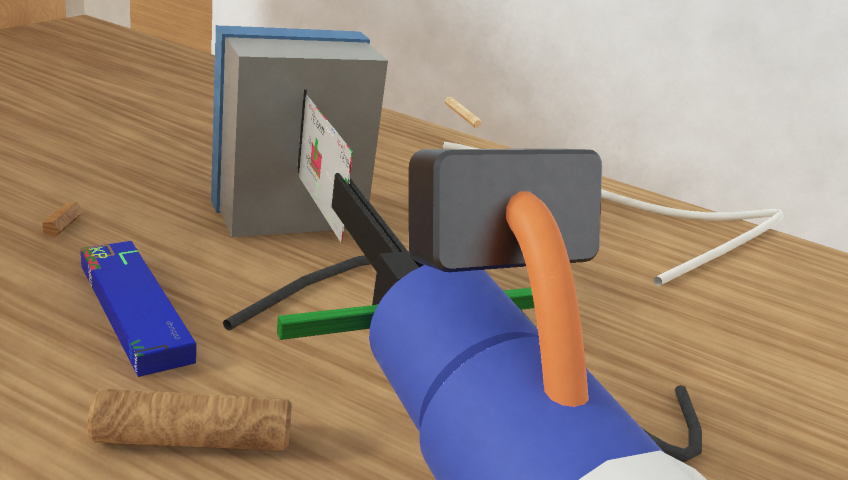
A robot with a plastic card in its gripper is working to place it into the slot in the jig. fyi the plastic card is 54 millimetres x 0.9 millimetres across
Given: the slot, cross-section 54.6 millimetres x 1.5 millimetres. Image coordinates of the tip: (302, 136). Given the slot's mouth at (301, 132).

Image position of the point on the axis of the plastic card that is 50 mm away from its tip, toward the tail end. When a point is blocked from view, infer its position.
(326, 170)
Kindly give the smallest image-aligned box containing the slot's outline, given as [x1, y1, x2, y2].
[297, 91, 306, 171]
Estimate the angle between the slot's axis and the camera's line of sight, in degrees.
28°
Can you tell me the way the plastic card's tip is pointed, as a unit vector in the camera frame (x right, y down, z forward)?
[-0.39, -0.49, 0.78]
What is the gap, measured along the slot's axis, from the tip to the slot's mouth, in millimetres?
2.3 mm
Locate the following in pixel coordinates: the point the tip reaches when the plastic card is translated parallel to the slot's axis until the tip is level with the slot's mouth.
(301, 135)
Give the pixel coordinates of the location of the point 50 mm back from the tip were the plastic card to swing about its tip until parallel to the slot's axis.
(327, 170)
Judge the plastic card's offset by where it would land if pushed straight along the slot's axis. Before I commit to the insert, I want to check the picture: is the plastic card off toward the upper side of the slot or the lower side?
It's off toward the lower side in the picture.
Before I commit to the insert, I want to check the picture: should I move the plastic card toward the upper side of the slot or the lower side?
Move it toward the upper side in the picture.
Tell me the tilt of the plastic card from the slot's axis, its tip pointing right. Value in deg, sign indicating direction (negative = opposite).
+1
